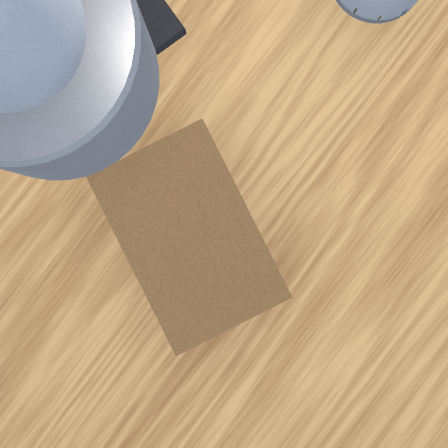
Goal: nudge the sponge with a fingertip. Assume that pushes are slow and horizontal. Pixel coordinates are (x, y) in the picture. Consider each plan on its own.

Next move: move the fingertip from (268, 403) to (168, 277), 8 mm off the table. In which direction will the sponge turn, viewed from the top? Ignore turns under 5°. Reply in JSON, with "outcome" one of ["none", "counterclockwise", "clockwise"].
{"outcome": "clockwise"}

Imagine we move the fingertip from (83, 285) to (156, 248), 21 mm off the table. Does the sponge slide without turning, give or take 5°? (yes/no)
yes
